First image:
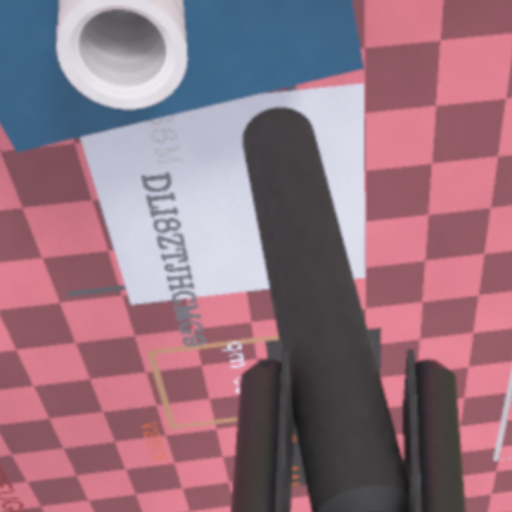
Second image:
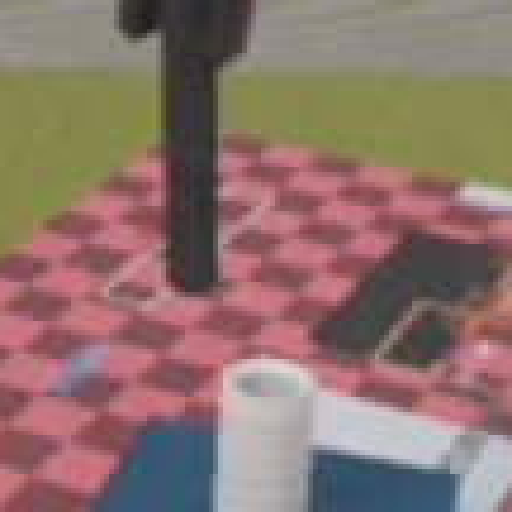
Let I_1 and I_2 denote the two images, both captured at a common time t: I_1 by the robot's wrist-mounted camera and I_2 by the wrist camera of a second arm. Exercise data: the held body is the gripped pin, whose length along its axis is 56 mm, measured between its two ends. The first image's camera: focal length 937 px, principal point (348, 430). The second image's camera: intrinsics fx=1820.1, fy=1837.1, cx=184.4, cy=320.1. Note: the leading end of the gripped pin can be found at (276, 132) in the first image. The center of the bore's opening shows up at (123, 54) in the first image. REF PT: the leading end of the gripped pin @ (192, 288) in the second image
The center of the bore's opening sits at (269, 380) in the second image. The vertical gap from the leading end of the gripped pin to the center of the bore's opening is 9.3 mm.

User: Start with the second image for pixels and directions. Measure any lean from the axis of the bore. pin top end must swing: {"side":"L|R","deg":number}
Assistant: {"side":"R","deg":3}

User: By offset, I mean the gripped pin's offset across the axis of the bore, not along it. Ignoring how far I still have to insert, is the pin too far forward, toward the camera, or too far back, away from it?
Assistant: It's too far back.

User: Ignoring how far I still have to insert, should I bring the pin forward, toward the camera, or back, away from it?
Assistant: I should bring it forward.

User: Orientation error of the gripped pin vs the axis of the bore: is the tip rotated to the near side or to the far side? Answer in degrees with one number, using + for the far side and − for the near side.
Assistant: +1

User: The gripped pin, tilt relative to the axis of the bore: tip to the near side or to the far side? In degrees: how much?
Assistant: 1° to the far side

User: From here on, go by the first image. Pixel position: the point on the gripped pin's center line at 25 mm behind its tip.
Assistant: (309, 275)

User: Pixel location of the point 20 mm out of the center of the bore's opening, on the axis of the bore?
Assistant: (123, 164)

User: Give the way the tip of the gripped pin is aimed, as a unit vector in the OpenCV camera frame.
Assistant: [-0.18, -0.78, 0.60]

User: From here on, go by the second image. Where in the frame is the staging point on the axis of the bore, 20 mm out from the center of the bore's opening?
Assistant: (277, 265)

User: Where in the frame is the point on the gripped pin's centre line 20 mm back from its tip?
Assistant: (190, 174)

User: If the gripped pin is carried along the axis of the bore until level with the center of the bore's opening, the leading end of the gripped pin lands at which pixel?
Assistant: (190, 339)

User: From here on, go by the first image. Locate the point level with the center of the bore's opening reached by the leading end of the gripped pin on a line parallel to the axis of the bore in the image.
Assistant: (269, 85)

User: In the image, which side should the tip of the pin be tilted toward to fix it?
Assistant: Right

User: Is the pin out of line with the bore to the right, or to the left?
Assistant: right

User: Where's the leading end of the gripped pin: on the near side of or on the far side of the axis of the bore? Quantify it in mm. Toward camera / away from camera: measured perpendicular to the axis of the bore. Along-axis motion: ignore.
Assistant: 5 mm to the far side

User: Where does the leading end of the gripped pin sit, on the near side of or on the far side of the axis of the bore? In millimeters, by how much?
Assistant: 5 mm to the far side

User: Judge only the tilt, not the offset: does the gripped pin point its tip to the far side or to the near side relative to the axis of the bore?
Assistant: Far side

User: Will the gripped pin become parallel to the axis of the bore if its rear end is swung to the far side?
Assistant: Yes
